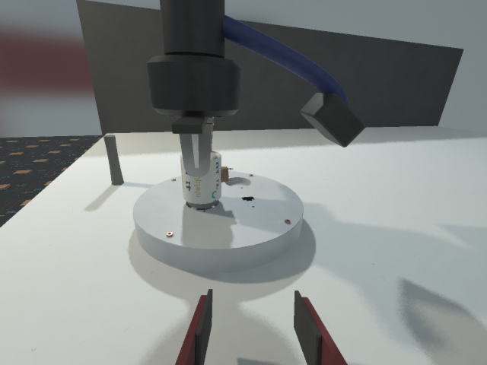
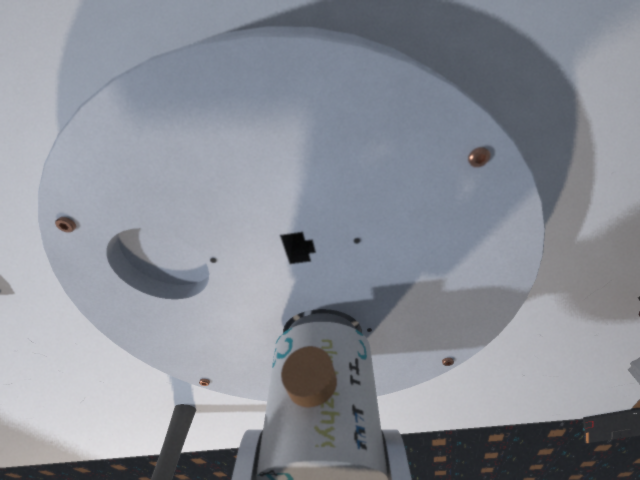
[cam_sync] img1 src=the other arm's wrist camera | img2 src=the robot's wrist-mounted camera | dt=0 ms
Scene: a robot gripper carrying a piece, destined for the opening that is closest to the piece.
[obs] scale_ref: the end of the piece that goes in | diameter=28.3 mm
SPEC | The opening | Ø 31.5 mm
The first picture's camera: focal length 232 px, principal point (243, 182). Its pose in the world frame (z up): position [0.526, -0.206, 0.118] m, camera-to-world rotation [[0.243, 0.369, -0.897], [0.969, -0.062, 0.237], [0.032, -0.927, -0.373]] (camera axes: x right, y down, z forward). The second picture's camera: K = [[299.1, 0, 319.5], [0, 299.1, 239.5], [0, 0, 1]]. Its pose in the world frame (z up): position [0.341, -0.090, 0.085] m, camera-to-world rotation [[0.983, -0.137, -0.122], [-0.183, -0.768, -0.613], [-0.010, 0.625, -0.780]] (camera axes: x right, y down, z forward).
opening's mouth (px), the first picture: (202, 202)
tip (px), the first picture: (202, 201)
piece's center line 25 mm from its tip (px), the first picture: (201, 177)
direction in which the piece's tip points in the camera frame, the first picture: [-0.03, 0.93, 0.37]
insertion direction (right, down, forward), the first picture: [-0.03, 0.93, 0.37]
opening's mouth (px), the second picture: (322, 334)
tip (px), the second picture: (322, 334)
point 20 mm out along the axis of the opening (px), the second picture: (322, 384)
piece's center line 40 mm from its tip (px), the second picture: (322, 453)
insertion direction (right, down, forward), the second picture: [0.01, -0.63, 0.78]
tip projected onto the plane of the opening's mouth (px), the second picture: (322, 334)
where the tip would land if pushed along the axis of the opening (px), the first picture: (202, 202)
